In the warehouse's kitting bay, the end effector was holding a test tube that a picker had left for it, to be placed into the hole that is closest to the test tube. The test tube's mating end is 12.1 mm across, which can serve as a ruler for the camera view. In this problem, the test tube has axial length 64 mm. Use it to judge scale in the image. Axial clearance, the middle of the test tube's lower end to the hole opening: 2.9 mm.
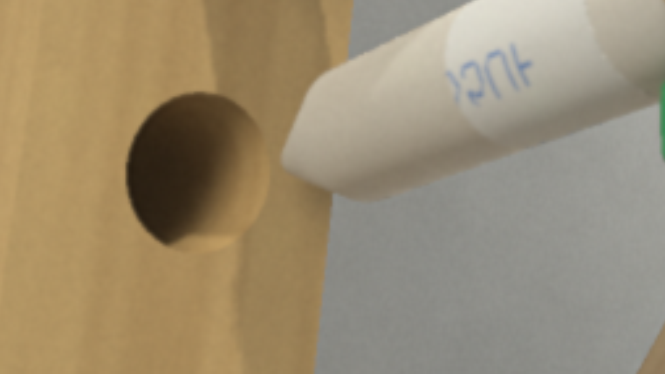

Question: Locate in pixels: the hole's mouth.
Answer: (200, 172)
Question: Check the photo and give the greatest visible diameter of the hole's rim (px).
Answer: 162
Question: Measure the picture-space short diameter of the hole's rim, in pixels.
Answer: 143
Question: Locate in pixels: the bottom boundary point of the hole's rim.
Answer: (199, 253)
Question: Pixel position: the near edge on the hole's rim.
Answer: (125, 173)
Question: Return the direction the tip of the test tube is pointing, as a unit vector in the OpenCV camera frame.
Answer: [-0.65, 0.30, 0.70]
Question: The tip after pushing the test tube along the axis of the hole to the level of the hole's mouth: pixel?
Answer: (278, 160)
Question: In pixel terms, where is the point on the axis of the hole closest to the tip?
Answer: (217, 171)
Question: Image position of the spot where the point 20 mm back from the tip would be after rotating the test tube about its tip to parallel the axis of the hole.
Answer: (429, 156)
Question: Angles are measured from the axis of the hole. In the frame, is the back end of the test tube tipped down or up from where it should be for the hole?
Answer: up
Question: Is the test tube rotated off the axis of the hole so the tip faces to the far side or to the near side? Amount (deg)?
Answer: 1.0° to the far side
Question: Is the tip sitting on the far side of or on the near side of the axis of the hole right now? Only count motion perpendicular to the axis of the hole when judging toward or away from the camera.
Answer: far side
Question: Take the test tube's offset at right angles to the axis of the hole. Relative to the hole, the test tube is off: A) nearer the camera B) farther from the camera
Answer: B
